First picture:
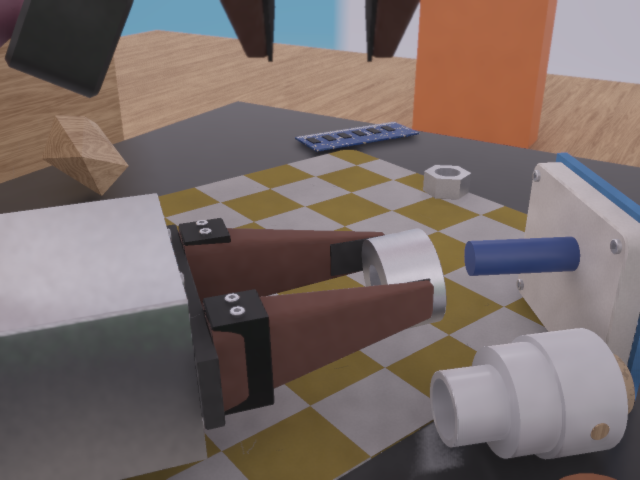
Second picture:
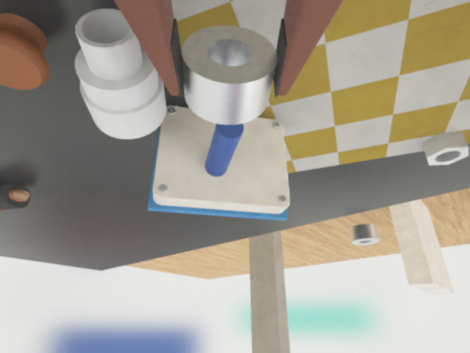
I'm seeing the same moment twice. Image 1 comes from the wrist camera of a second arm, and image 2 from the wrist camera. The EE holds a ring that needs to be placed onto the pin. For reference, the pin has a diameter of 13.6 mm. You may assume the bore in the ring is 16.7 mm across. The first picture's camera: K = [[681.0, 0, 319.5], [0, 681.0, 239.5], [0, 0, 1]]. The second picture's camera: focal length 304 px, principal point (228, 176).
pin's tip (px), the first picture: (469, 258)
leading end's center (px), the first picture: (427, 274)
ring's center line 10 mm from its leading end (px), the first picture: (402, 280)
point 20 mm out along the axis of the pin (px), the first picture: (418, 260)
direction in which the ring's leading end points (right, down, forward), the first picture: [0.96, -0.21, 0.16]
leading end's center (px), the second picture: (226, 94)
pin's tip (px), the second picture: (230, 126)
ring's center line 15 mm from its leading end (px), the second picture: (229, 64)
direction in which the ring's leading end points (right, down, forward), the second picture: [-0.07, 0.56, 0.83]
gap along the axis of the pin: 17.6 mm
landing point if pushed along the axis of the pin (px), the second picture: (219, 119)
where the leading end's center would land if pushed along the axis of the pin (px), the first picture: (473, 272)
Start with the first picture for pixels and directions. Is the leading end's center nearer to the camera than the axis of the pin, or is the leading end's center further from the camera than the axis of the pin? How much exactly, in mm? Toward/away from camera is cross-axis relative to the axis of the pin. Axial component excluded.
nearer, 3.1 mm
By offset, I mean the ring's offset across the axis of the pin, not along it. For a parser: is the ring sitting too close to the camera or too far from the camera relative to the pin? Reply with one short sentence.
It is too close to the camera.
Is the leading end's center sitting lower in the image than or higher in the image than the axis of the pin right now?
lower
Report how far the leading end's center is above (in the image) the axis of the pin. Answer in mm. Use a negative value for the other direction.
-5.4
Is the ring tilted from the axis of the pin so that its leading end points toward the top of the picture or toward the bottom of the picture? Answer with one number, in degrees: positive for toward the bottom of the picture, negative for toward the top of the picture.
-10
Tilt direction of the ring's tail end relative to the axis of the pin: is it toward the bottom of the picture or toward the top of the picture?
down
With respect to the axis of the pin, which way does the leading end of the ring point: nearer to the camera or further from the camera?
further
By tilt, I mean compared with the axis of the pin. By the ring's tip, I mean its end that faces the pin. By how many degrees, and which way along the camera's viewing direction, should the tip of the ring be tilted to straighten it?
4° toward the camera
